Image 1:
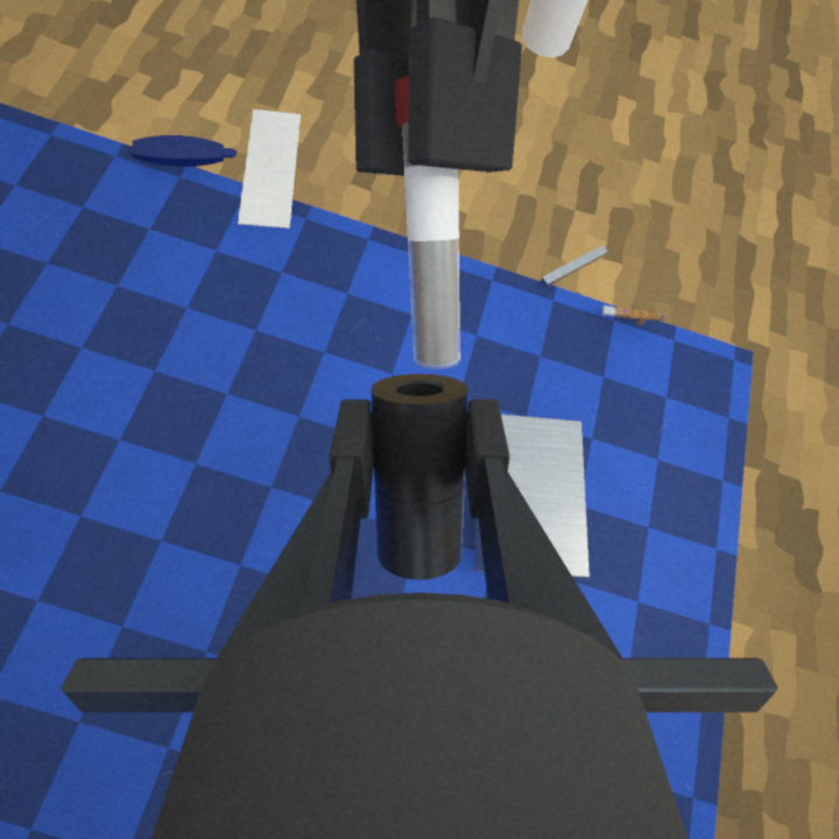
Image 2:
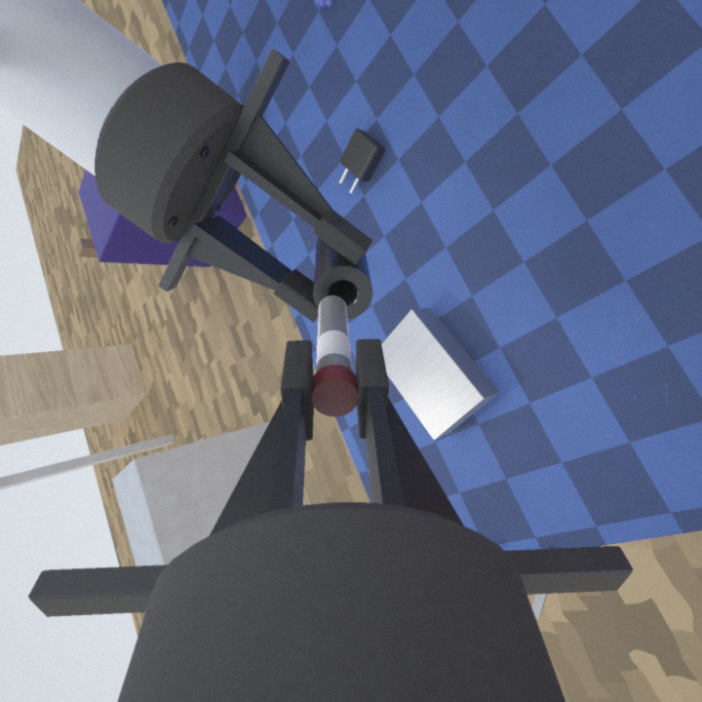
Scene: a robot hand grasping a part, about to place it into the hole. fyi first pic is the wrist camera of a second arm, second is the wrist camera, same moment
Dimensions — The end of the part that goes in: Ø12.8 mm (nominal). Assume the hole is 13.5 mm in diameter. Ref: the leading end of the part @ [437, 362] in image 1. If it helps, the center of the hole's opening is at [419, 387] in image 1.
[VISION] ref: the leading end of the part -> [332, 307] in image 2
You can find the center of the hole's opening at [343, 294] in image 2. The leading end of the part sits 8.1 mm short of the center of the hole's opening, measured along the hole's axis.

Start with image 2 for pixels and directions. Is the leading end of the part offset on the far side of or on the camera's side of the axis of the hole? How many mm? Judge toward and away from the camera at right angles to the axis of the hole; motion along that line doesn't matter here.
Far side, 2 mm

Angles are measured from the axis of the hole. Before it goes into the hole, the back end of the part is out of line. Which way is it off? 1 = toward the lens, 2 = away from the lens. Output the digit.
1
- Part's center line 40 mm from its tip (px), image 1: [432, 206]
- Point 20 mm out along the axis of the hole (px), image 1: [419, 318]
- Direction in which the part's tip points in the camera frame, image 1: [0.04, 0.92, 0.40]
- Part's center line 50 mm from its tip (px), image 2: [334, 370]
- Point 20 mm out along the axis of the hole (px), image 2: [344, 315]
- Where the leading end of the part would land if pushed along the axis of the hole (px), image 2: [332, 299]
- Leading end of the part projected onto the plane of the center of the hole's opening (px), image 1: [436, 390]

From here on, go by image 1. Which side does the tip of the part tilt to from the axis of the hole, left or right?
Right

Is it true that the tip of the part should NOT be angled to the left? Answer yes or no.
no

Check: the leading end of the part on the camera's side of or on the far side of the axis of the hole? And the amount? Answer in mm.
Camera's side, 3 mm

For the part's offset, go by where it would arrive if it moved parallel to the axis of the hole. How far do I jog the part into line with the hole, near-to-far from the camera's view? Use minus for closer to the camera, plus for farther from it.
+3 mm
